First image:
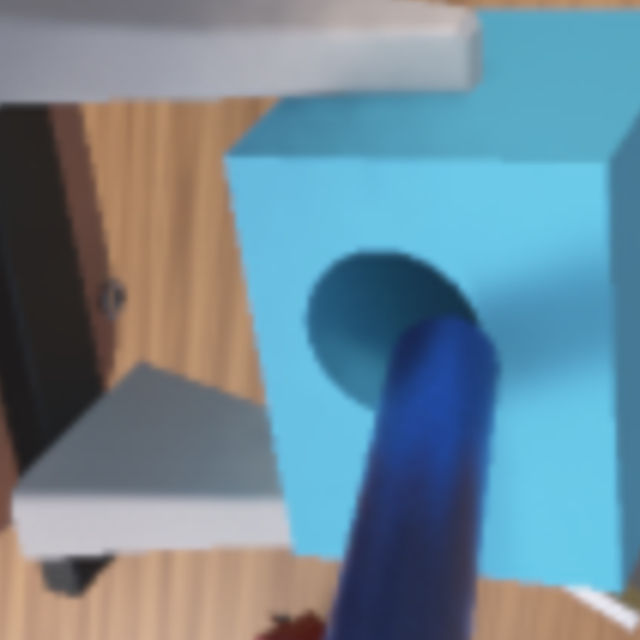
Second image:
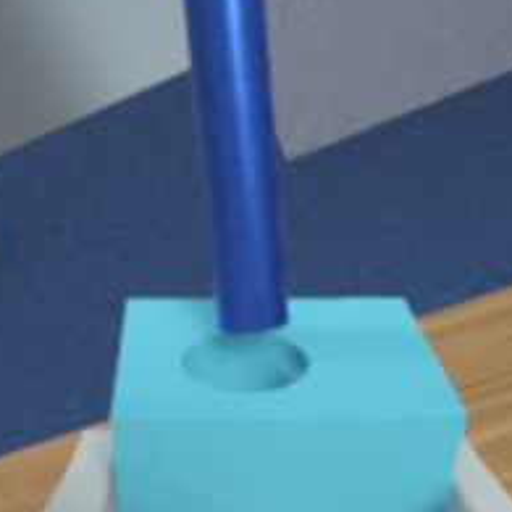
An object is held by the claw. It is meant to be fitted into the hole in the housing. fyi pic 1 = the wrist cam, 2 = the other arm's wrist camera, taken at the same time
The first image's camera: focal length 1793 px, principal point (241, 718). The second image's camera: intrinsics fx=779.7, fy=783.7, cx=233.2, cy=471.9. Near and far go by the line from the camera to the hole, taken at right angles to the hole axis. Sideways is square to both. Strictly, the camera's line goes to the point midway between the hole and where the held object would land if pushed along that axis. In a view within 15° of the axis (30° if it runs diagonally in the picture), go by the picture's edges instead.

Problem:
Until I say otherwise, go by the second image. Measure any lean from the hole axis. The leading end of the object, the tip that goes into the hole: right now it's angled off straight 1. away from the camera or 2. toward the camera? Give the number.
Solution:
2
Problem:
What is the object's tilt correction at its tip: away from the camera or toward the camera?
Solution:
The tip needs 15° away from the camera.
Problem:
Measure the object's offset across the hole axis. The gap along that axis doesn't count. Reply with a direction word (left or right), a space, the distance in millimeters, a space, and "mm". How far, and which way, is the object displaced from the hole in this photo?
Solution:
right 1 mm
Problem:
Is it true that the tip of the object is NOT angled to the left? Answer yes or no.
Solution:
yes
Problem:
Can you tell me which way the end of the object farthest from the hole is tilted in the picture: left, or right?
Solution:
Left
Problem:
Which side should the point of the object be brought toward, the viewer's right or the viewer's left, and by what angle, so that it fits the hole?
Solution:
The viewer's left, 7°
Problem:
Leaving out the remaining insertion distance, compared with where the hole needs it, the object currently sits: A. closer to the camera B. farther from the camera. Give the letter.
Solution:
B
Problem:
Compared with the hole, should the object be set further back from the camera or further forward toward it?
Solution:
Further forward
